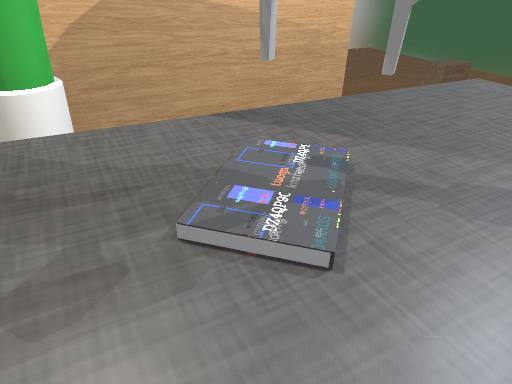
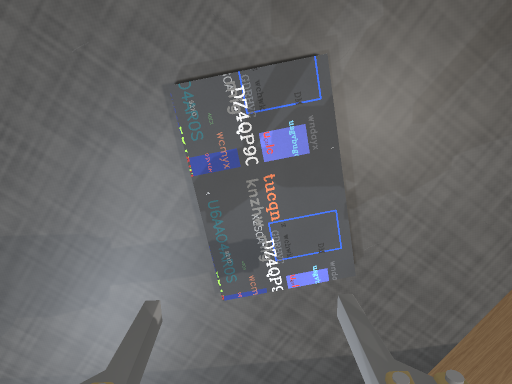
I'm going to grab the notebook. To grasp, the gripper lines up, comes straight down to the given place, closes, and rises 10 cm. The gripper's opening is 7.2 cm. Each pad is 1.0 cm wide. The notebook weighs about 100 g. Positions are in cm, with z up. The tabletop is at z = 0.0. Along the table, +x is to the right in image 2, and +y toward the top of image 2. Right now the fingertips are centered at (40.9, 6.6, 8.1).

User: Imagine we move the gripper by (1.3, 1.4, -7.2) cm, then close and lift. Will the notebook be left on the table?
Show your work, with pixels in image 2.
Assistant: Open fingertips: (209, 217) and (329, 214)
Their height above the table: 0.9 cm
Way in: a finger hits the notebook at (340, 207).
Answer: Yes.
